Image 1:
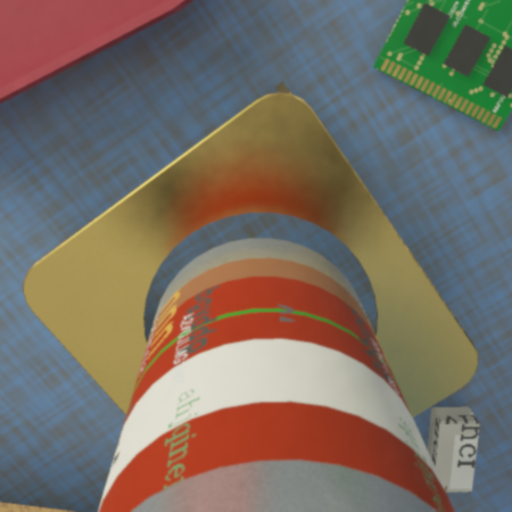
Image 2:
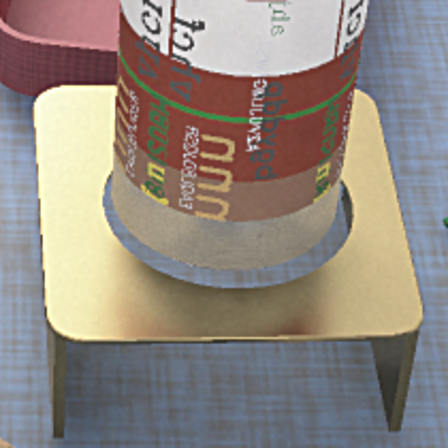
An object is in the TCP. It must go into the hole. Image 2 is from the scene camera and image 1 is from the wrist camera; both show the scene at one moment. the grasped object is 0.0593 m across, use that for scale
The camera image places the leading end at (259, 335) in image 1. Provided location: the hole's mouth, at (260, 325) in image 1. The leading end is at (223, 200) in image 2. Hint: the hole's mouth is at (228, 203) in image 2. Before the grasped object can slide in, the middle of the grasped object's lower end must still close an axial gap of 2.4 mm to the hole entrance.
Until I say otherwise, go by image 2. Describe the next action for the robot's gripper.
It's lined up and straight, so guide it straight in.
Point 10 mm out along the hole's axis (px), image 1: (261, 341)
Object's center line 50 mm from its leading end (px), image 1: (266, 443)
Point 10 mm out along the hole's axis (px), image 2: (231, 173)
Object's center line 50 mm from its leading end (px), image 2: (239, 40)
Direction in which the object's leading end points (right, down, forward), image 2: [-0.07, 0.65, 0.76]
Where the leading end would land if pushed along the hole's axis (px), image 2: (222, 207)
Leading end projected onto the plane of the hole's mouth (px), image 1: (259, 332)
